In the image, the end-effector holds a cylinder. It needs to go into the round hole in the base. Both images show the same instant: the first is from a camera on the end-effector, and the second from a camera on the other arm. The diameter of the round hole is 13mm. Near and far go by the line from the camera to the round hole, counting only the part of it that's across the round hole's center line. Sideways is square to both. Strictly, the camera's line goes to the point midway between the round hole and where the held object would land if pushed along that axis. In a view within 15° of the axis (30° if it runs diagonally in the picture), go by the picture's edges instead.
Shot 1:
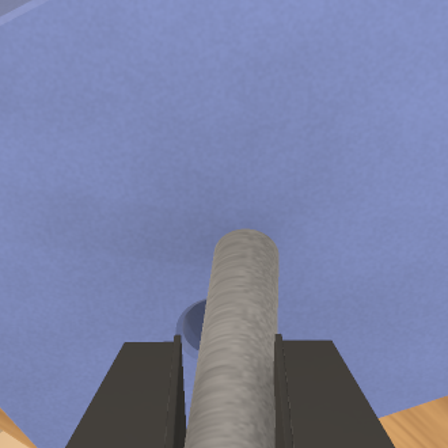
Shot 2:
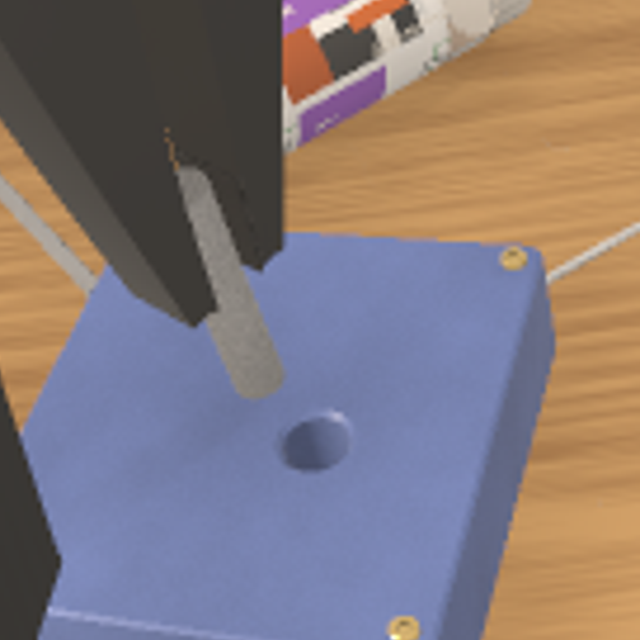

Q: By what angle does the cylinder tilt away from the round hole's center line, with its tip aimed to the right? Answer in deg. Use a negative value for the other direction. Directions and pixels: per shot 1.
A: +4
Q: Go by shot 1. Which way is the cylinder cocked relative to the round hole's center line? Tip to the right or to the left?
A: Right
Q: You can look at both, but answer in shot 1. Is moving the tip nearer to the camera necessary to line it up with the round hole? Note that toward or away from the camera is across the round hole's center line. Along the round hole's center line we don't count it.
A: No
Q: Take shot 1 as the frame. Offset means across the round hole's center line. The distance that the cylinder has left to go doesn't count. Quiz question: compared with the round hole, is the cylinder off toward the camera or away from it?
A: Toward it
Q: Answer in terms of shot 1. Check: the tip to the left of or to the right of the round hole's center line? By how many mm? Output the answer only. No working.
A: 4 mm right
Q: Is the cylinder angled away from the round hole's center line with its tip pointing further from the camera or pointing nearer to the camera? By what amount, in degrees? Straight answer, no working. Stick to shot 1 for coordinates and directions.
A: 0°
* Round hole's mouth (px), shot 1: (220,331)
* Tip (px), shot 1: (246,256)
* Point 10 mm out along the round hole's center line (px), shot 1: (220,373)
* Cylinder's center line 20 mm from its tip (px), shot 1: (238,342)
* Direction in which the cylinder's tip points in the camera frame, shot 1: [0.07, -0.55, 0.83]
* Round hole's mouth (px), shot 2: (315,440)
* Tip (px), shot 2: (259,378)
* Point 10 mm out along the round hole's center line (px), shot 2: (303,403)
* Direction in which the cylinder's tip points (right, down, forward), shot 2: [0.10, 0.73, 0.68]
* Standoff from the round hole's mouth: 3 mm
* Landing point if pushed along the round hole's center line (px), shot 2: (262,388)
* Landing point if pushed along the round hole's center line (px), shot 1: (245,246)
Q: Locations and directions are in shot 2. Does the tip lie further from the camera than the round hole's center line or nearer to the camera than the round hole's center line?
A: Further
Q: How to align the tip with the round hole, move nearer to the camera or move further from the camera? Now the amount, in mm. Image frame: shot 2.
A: 17 mm nearer
